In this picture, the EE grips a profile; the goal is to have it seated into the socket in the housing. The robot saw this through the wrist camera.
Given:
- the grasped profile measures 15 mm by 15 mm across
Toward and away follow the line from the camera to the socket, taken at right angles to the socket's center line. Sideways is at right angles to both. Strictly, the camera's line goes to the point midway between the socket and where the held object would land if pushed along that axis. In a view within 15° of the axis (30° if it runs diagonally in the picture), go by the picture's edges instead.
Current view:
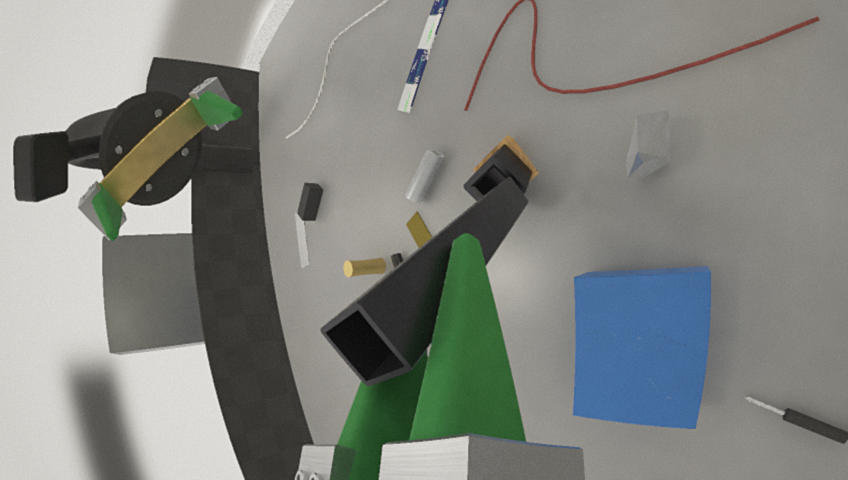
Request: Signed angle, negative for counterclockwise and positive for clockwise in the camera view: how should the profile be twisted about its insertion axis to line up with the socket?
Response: -5.2°

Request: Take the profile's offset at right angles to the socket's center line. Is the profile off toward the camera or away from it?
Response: toward

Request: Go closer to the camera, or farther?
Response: Farther.

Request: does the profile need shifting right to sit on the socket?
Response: no

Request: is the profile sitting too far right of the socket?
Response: yes

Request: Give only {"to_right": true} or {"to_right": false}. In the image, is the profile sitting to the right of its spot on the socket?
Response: {"to_right": true}

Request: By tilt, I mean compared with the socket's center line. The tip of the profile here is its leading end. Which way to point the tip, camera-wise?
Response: Toward the camera.

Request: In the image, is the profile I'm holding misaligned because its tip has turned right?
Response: Yes
